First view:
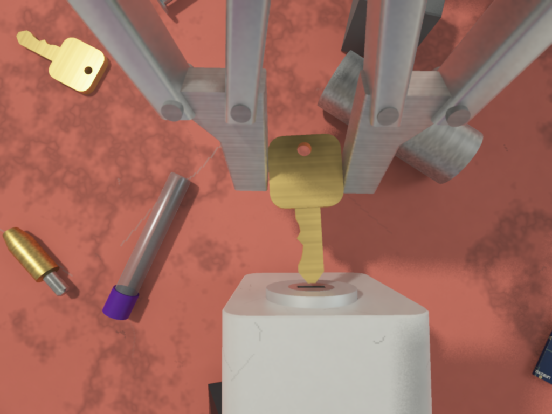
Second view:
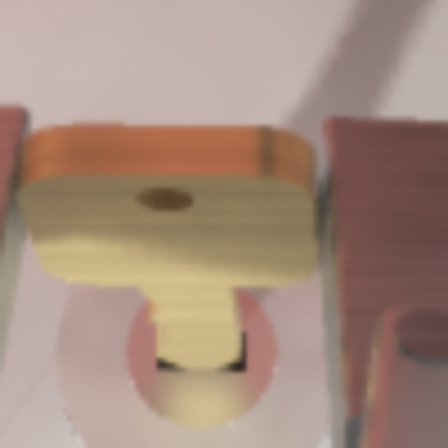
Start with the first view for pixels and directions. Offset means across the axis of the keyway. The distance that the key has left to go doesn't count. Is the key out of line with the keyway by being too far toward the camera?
Yes
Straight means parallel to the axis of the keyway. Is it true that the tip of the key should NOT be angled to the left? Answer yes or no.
no
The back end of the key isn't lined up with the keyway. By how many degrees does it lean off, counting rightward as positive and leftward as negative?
-3°
